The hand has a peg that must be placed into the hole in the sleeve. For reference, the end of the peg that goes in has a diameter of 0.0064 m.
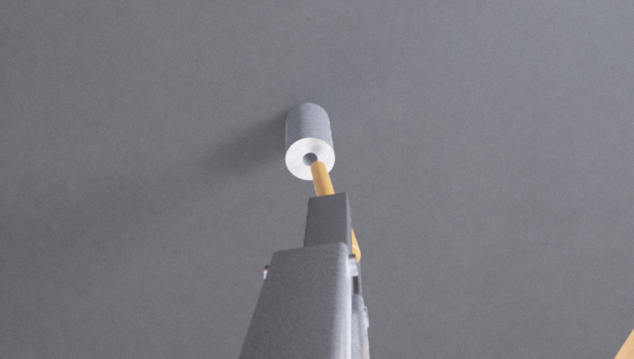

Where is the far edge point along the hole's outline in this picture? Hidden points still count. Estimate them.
[310, 166]

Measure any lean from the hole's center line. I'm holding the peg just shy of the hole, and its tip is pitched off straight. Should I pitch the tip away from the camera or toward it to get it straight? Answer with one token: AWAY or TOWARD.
TOWARD

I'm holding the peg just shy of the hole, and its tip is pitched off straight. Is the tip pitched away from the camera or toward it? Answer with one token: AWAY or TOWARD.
AWAY

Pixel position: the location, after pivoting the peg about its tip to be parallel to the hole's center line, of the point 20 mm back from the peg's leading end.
[320, 195]

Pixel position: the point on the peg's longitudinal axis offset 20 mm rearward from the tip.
[324, 190]

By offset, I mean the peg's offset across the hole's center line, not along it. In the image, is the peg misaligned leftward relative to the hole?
No

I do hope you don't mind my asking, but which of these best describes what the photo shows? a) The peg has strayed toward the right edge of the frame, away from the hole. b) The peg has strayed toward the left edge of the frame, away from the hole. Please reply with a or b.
a

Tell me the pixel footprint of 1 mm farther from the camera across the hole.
2.1

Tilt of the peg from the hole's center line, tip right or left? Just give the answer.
Left

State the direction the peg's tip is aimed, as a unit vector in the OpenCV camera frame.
[-0.12, -0.47, 0.88]

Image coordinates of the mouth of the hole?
[310, 159]

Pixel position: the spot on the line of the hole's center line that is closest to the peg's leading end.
[310, 167]

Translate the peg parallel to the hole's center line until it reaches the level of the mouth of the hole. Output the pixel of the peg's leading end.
[317, 158]

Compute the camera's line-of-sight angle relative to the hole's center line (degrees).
31 degrees

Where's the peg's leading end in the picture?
[317, 166]

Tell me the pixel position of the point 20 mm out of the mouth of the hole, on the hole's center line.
[312, 186]
